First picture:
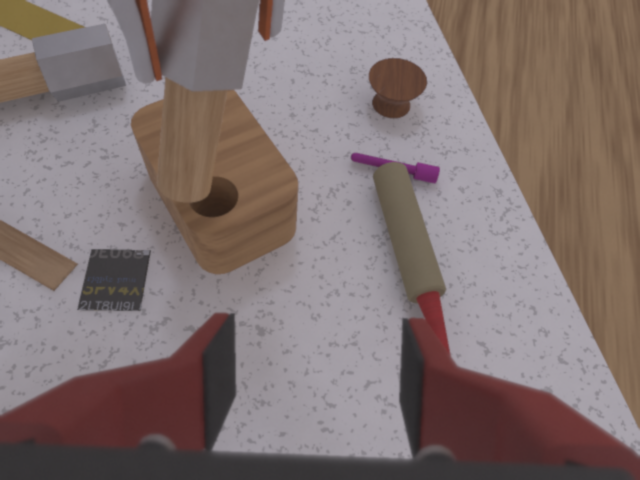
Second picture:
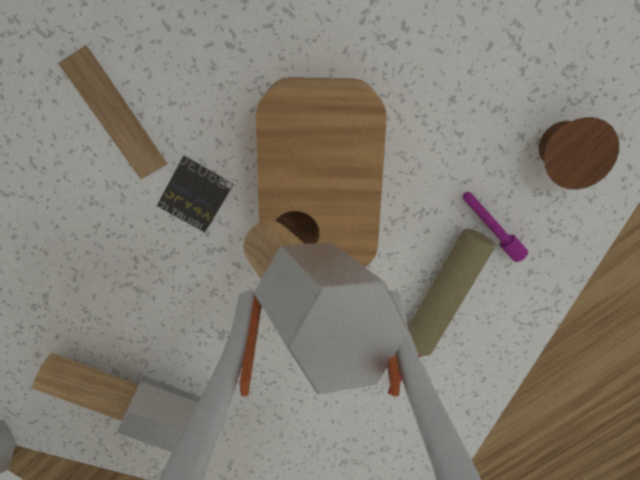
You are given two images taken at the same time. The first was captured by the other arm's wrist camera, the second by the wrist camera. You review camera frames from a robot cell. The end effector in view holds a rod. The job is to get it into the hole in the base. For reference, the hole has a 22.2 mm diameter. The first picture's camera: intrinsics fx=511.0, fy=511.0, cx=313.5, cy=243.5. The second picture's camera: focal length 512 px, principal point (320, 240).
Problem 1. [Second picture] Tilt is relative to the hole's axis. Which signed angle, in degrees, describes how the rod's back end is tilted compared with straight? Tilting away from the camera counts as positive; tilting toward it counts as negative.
-11°

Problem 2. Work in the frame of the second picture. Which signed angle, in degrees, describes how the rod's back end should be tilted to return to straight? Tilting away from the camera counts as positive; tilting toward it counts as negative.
+11°

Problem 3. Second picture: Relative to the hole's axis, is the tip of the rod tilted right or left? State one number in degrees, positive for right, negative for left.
-18
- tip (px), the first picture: (184, 185)
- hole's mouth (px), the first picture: (213, 196)
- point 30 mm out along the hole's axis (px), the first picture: (204, 152)
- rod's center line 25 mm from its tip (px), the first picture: (190, 134)
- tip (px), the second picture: (268, 245)
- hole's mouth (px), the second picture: (295, 233)
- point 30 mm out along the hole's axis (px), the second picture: (292, 261)
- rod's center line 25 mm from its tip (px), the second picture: (283, 262)
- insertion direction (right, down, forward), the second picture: [0.00, -0.39, 0.92]
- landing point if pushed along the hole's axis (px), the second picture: (271, 231)
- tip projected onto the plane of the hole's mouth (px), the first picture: (189, 205)
